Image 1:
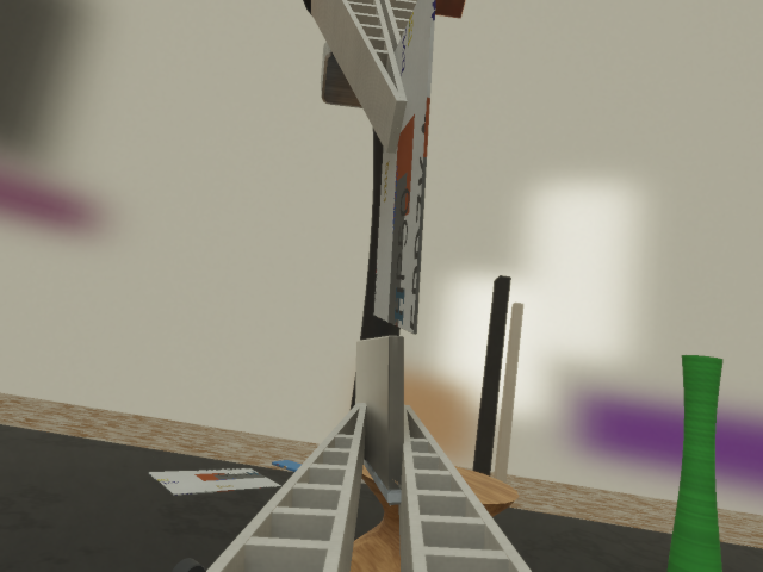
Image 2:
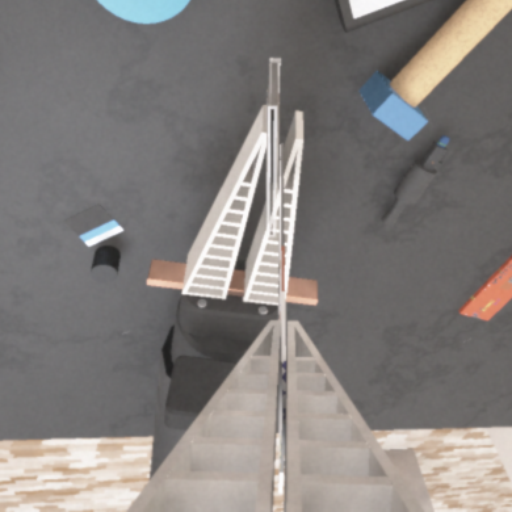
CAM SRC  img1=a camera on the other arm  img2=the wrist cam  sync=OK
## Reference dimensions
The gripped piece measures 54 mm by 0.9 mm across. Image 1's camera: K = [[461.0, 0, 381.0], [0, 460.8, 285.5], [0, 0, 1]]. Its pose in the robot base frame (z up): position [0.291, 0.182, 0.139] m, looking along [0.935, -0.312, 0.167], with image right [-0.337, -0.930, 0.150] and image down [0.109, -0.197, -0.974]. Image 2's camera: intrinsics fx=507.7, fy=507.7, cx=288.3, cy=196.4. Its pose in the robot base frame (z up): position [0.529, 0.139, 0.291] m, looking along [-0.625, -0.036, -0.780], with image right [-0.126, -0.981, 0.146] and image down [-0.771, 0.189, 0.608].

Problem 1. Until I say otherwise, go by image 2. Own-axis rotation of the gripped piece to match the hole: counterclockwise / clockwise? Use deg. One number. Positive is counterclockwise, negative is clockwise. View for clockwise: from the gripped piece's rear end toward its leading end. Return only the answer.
0
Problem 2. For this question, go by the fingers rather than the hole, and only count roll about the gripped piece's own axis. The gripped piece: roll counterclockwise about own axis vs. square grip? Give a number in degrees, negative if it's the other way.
0
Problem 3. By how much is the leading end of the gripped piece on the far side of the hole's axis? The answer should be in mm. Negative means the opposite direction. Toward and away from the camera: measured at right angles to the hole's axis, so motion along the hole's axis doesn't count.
6.7
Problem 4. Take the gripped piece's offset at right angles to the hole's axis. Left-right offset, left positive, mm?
-3.4 mm
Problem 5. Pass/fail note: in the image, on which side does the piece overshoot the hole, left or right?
Right
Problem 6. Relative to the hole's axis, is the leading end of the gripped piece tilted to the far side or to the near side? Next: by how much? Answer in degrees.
Near side, 9°
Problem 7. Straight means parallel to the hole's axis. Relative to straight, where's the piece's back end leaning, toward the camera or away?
It's leaning away from the camera.
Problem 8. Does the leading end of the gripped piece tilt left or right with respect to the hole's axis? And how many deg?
Left, 1°
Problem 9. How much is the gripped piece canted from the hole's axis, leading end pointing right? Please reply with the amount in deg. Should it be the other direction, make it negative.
-1
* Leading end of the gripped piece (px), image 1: (391, 323)
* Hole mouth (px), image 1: (375, 338)
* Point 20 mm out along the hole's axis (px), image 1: (376, 273)
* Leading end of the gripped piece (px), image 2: (280, 200)
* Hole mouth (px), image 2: (271, 177)
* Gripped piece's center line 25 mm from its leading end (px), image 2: (281, 257)
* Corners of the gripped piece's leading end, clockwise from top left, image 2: (280, 146), (283, 146), (280, 245), (278, 244)
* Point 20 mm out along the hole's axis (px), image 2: (270, 213)
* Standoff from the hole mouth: 4.4 mm
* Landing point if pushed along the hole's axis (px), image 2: (280, 193)
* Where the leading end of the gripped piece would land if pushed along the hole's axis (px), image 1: (391, 338)
